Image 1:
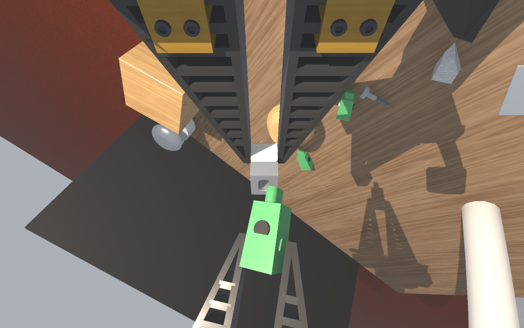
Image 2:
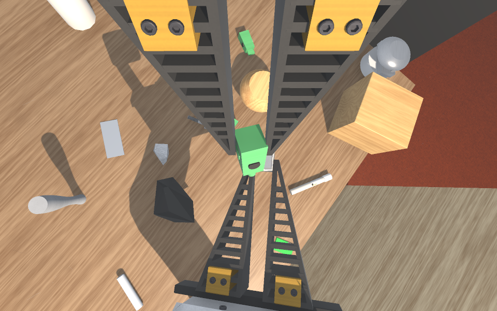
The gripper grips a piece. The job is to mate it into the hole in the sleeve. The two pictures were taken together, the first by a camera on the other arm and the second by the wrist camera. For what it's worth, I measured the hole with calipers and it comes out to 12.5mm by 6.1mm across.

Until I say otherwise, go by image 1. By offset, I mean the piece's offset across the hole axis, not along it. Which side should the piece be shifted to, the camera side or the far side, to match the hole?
The far side, 14.1 mm.

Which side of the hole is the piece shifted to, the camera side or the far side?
The camera side, 14.1 mm.

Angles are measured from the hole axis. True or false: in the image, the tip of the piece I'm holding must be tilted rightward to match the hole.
False

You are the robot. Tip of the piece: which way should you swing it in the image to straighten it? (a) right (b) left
b

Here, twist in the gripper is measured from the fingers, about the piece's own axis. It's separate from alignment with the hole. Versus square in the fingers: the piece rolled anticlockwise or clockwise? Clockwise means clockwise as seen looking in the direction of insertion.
Anticlockwise

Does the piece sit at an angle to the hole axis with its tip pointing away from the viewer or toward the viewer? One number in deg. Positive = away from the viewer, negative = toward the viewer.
-20

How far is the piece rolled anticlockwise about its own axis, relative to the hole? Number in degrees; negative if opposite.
+23

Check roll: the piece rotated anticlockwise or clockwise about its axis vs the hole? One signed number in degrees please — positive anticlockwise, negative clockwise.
+23

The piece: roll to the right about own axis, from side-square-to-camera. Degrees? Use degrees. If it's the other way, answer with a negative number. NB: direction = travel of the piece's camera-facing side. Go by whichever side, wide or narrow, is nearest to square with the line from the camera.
-23
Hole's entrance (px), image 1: (264, 185)
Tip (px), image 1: (275, 188)
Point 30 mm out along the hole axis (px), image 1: (263, 237)
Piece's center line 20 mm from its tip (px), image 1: (269, 228)
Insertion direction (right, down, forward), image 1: [0.01, -0.82, 0.57]
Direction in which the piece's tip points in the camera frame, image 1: [0.17, -0.96, 0.24]
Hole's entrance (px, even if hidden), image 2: (261, 153)
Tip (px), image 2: (250, 169)
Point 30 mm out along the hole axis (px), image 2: (254, 143)
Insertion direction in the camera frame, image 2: [0.21, 0.21, 0.95]
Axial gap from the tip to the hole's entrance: 9.6 mm
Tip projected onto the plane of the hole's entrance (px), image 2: (252, 171)
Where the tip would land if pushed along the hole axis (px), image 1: (275, 172)
